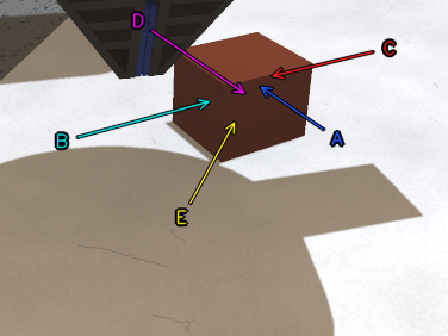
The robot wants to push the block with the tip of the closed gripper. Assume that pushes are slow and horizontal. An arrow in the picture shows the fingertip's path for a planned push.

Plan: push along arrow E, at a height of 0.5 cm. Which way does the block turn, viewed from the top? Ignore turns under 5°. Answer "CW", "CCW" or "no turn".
no turn
